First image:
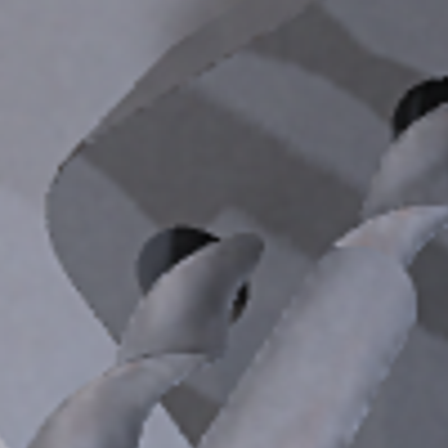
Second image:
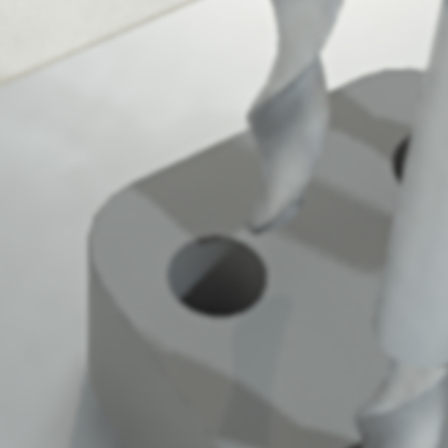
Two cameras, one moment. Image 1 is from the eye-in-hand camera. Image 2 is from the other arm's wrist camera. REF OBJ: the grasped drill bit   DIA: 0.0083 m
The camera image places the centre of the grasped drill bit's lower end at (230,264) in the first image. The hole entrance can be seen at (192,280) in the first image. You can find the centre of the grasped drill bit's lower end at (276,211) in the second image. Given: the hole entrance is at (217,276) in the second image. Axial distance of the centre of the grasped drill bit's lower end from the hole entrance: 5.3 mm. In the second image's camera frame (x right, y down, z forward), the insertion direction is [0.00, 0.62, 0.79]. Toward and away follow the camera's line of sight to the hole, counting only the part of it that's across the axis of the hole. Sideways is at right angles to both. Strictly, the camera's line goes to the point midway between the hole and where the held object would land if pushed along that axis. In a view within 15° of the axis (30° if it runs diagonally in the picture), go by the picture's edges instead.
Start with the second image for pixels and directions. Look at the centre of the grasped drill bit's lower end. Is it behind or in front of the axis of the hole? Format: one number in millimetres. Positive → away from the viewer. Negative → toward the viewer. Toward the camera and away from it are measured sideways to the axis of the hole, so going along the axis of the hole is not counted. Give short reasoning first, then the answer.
The second image: leading end at (276,211), hole at (217,276)
The first image: leading end at (230,264), hole at (192,280)
Let g be the gap along the axis, d the offset away from the second image's camera, and s the offset to the right in the second image
s ≈ 5.4 mm
In the second image it looks 7.4 mm out along the axis: 0.58 g + 0.81 d - 0.02 s = 7.4
In the first image it looks -3.1 mm out along the axis: 0.57 g - 0.71 d - 0.42 s = -3.1
Solving: g = 5.3 mm, d = 5.5 mm
=> +5.5
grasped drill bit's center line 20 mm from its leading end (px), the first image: (146,377)
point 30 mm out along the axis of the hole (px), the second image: (234,91)
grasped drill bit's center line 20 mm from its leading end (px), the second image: (290,86)
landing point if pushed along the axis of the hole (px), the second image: (272,240)
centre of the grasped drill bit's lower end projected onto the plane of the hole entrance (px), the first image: (249,237)
